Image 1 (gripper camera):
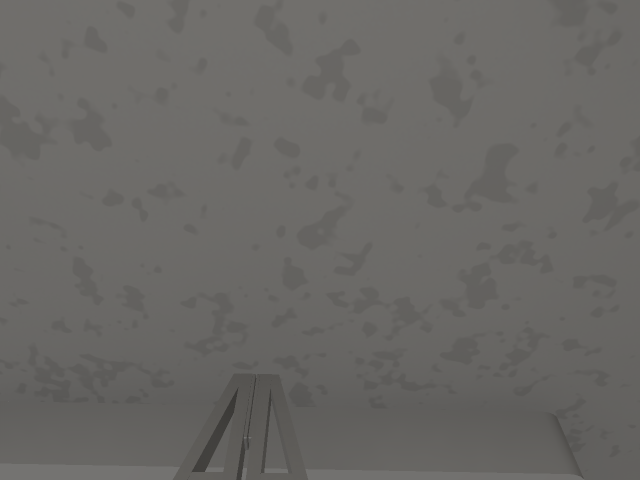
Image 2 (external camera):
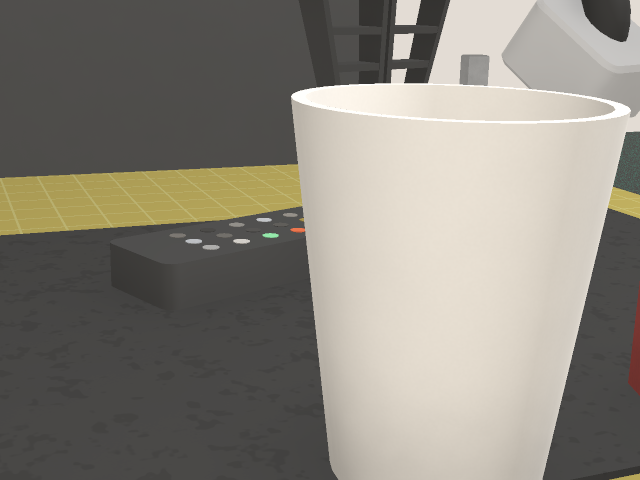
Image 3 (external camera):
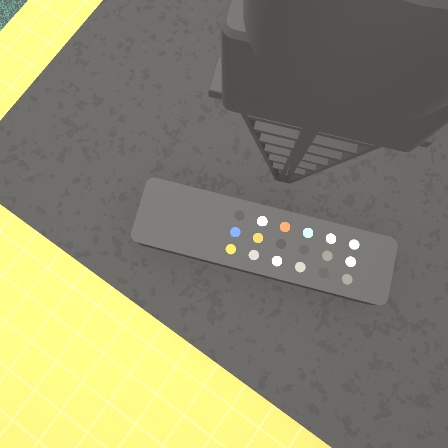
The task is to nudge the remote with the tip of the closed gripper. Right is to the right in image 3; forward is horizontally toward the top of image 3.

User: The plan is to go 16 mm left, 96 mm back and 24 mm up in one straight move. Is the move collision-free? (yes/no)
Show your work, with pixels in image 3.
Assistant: Path of the gripper's tip: (283, 179) to (267, 317)
Height above the table: 11 mm to 35 mm
After 22 mm, a finger hits the remote at (274, 207).
Answer: no
